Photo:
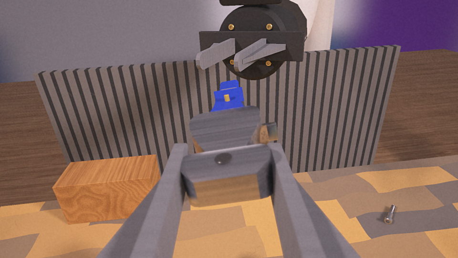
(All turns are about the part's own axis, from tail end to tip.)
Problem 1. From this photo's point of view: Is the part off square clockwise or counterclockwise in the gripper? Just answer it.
Counterclockwise

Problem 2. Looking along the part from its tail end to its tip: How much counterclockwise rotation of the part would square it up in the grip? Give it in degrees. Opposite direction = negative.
-10
